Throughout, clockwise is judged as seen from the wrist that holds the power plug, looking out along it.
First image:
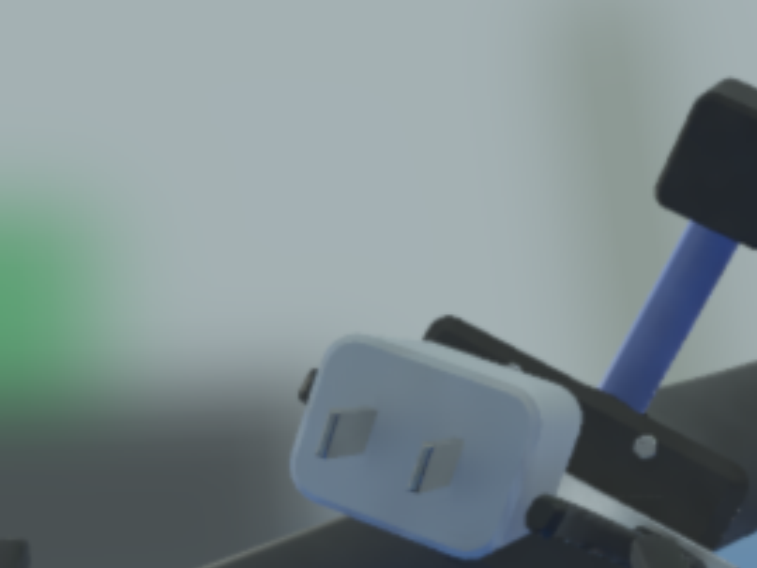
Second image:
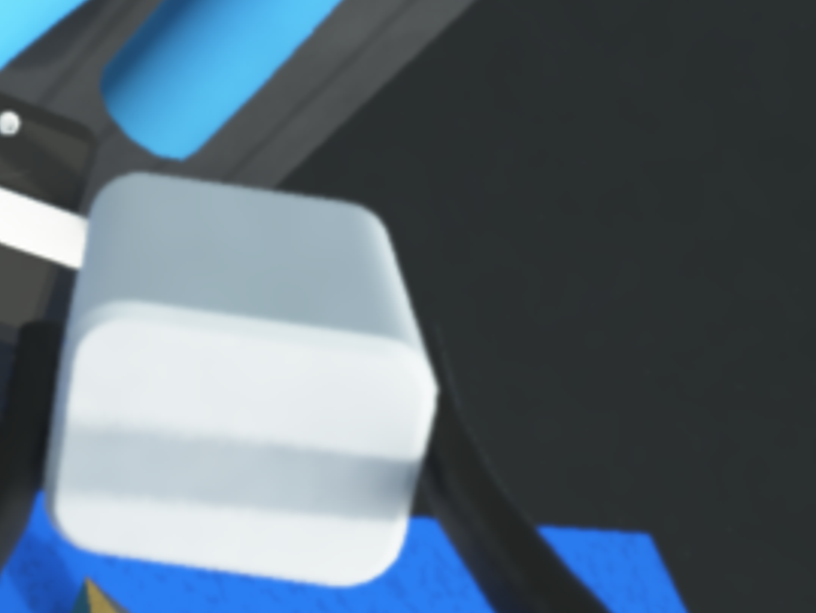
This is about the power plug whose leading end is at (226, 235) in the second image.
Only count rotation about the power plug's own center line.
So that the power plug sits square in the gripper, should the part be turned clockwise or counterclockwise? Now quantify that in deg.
Counterclockwise, 9 deg

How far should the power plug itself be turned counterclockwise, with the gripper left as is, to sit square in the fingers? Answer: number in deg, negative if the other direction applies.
+9
